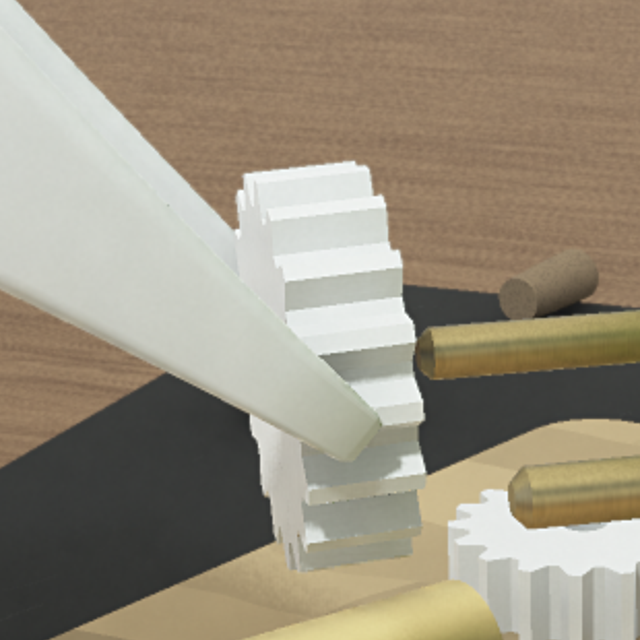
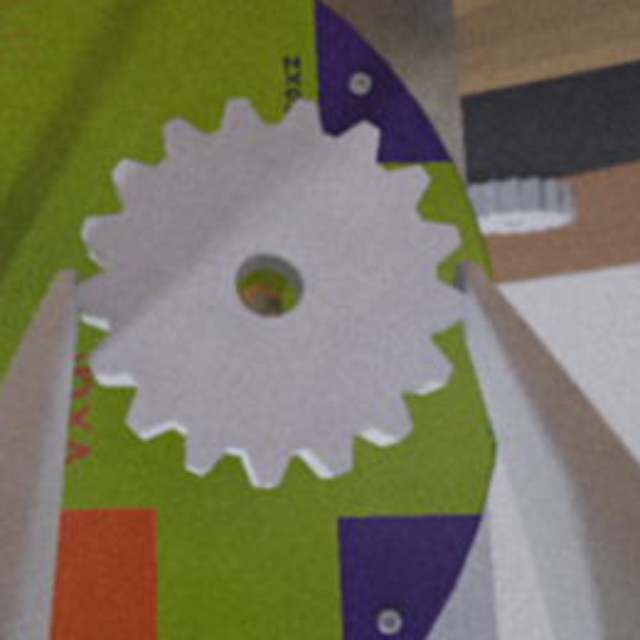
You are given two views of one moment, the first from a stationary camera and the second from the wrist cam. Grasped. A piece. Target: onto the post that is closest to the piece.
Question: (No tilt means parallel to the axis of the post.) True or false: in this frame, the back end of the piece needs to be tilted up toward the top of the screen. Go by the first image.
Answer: True

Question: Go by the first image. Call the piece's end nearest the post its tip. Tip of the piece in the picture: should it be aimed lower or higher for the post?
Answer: lower

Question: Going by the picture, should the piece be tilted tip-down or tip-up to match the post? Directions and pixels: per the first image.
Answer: tip-down
